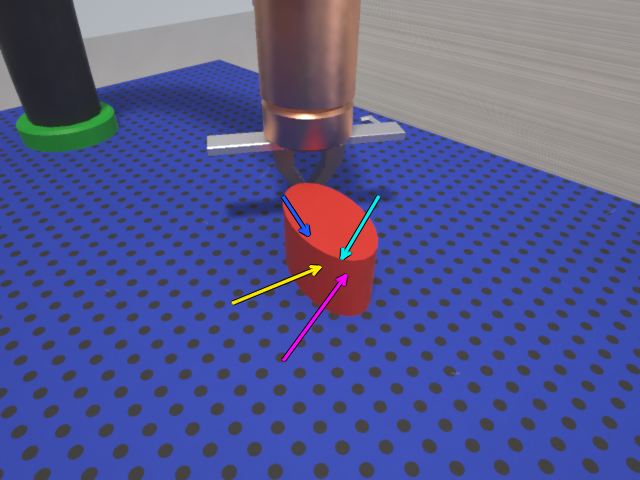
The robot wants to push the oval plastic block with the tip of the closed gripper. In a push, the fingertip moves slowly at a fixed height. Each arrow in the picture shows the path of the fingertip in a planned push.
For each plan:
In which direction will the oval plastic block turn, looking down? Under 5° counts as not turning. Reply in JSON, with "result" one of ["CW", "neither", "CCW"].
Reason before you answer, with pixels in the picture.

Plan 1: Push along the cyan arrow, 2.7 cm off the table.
Center of mass: [326, 245]
Path: [378, 196] to [342, 257]
Looking along the push, its line passes 1.5 cm left of the center of mass.
Pushing on the left turns it clockwise.
Answer: {"result": "CW"}
